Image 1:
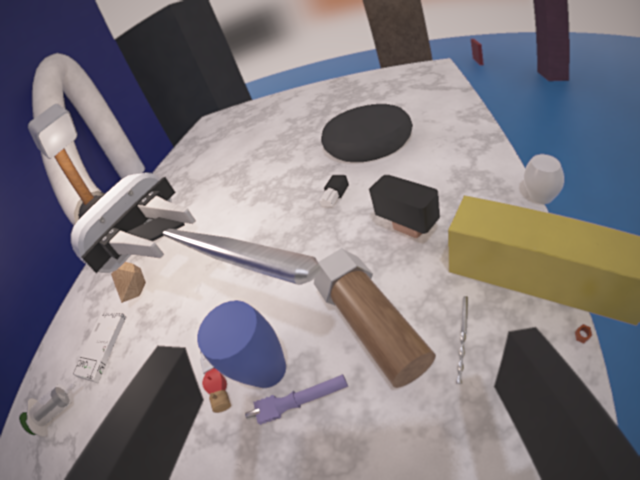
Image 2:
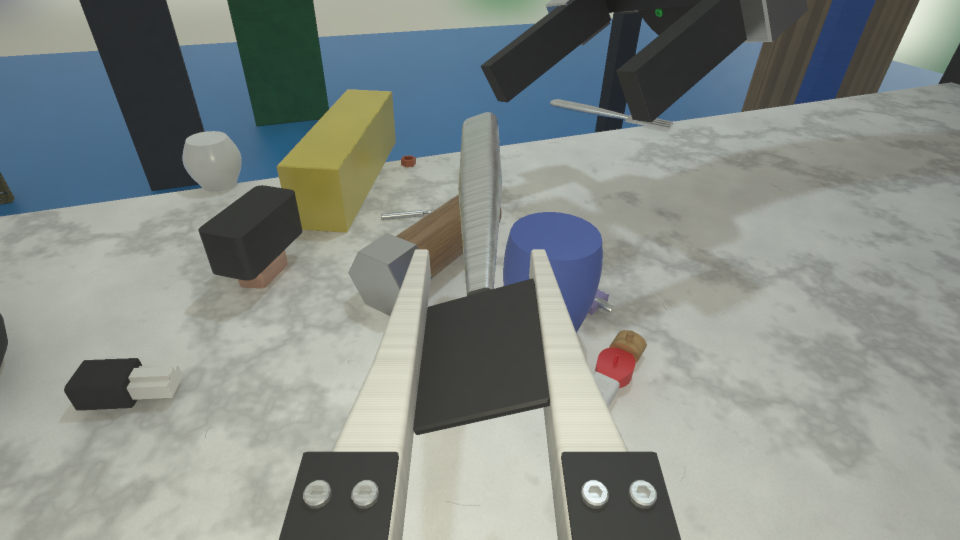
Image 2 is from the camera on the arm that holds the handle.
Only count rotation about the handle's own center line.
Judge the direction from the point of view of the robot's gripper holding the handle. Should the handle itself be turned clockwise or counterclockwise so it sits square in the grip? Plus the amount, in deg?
19 degrees clockwise
